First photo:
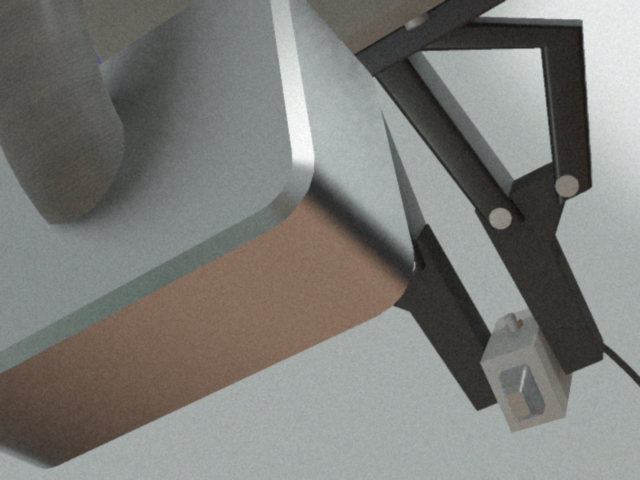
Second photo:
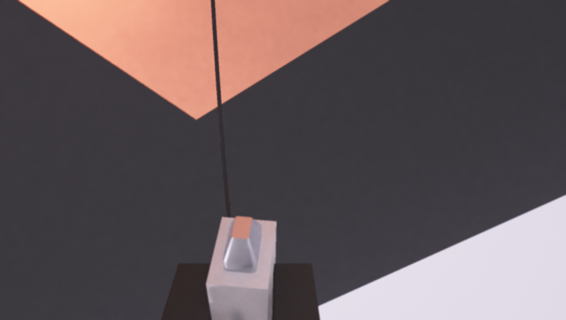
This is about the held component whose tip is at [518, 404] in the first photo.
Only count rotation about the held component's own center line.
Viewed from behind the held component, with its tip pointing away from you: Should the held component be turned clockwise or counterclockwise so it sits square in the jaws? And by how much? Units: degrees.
Clockwise, 5°
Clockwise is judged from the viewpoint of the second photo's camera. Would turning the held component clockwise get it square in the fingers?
No
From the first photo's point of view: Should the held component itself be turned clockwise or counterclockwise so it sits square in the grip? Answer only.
Counterclockwise
